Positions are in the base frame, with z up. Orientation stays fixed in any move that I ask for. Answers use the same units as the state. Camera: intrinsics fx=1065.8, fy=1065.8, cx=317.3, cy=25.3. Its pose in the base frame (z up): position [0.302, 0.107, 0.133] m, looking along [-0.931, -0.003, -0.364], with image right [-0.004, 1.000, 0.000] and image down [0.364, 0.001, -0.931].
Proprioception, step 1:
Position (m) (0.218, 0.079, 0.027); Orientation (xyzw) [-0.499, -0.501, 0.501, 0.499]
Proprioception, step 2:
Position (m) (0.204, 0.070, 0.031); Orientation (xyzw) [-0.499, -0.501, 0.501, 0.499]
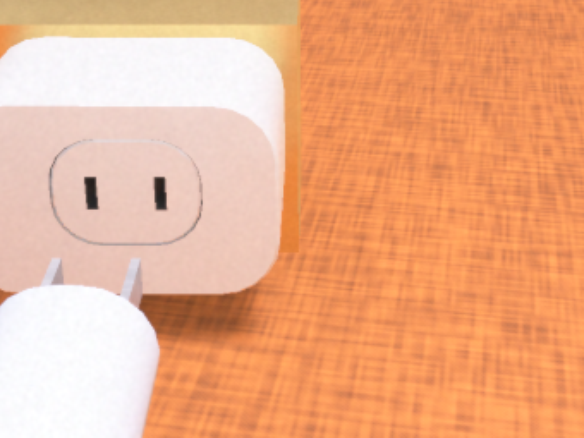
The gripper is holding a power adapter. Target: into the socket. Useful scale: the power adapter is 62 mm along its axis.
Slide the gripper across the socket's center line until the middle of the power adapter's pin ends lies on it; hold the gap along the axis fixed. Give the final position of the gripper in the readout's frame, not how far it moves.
(0.204, 0.070, 0.031)

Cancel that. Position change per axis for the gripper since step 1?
(-0.014, -0.009, 0.004)

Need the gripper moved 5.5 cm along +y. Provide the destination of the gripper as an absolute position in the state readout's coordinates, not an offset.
(0.204, 0.125, 0.031)
